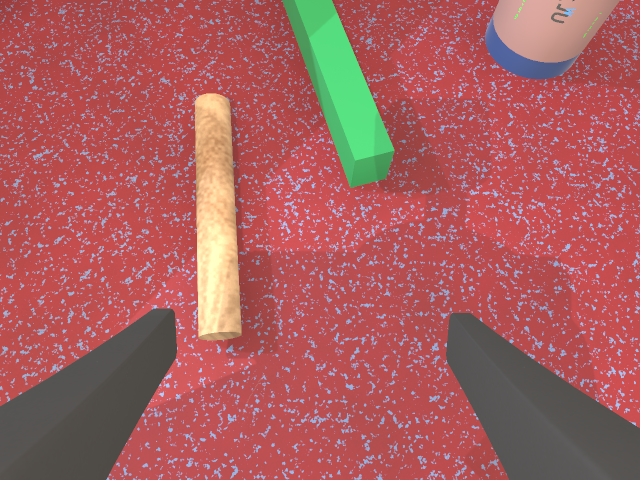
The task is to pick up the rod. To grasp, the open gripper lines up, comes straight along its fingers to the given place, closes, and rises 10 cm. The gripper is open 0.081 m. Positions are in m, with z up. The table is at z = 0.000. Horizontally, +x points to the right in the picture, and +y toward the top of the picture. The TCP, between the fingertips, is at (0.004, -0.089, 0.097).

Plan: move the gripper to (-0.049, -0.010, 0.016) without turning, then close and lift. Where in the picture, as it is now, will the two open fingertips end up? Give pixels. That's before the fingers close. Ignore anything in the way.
(136, 209) and (290, 212)

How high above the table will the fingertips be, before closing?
0.016 m

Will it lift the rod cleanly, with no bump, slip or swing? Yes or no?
Yes
